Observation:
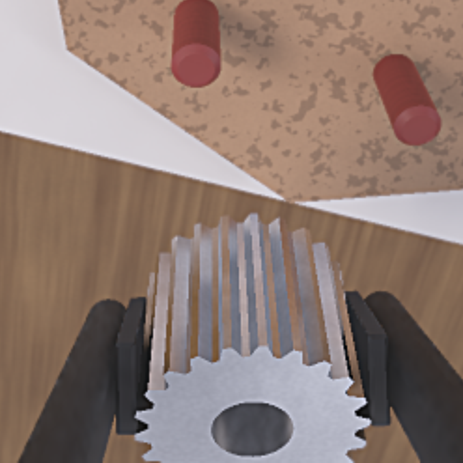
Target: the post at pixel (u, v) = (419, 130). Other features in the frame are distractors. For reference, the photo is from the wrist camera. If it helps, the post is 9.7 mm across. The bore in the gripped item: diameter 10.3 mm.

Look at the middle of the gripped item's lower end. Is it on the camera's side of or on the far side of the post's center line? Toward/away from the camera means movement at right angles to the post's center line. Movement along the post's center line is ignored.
camera's side

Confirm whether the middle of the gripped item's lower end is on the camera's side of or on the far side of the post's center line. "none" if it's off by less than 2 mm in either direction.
camera's side
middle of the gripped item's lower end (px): (245, 290)
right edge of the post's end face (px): (436, 126)
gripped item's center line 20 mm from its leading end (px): (251, 408)

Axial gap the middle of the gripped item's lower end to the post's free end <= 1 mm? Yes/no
no
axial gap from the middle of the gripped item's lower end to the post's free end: 40.9 mm
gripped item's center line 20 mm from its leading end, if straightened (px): (253, 408)
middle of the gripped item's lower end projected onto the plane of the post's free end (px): (234, 132)
